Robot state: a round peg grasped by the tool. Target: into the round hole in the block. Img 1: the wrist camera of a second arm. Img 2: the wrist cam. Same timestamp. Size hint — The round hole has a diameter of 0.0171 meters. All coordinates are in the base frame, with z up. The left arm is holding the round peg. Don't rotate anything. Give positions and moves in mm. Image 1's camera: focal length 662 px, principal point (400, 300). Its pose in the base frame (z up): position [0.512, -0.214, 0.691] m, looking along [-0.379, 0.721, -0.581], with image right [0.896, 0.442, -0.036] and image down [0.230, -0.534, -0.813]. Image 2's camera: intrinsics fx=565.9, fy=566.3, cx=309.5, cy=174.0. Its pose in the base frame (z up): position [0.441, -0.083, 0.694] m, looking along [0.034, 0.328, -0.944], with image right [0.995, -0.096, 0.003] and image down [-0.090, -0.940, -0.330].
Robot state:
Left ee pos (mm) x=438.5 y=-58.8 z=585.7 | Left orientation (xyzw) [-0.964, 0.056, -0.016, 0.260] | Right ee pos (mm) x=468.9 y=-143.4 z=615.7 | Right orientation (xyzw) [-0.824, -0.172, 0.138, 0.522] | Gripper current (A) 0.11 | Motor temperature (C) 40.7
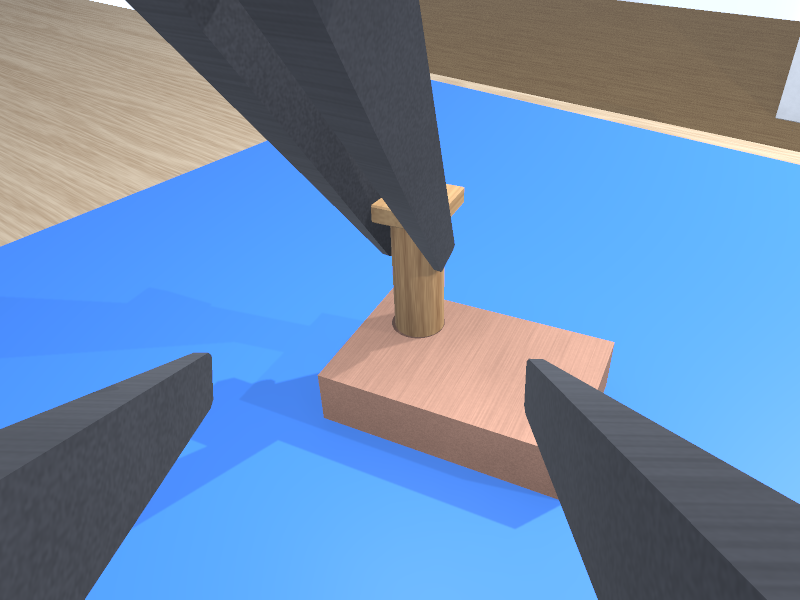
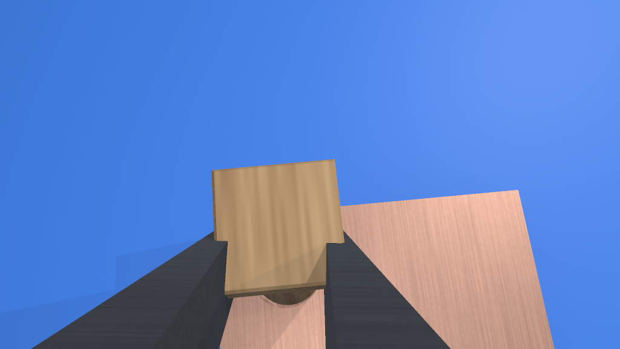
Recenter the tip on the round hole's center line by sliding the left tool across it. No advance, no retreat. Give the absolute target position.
x=438.0 y=-58.8 z=585.7
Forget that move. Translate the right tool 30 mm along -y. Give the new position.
x=468.9 y=-173.4 z=615.7
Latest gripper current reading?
0.11 A
